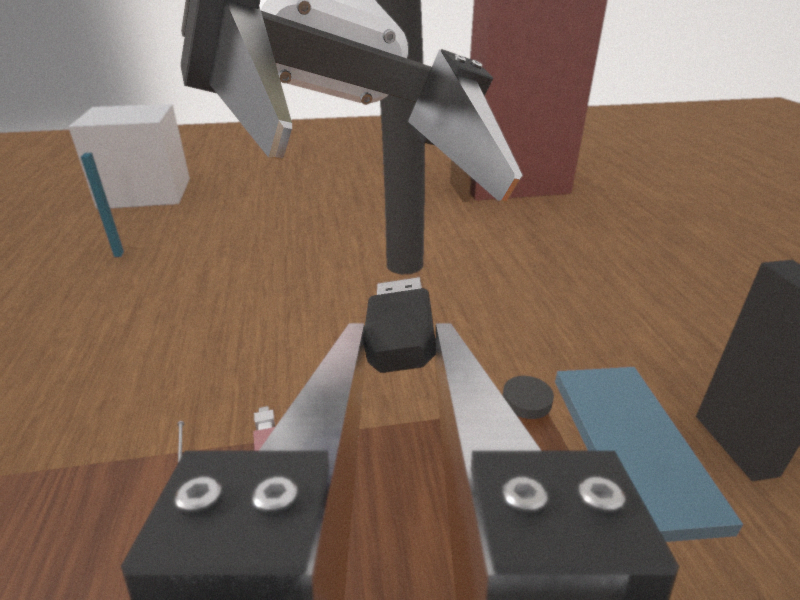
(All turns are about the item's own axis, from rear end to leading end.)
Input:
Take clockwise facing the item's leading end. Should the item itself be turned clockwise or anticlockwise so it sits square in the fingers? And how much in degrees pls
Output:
Anticlockwise, 9°
